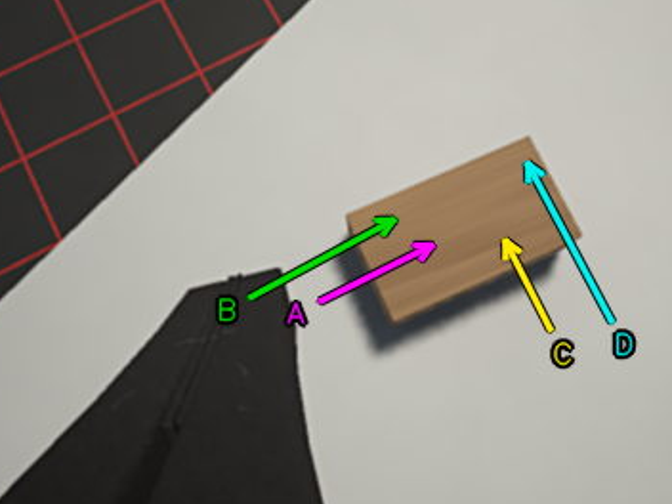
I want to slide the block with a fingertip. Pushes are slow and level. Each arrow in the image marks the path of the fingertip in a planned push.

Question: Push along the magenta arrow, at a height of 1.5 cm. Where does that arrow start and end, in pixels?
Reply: From (320, 301) to (431, 245)

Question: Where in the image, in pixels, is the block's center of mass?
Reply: (458, 233)

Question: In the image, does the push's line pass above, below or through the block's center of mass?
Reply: Through it

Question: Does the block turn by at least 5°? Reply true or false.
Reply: false
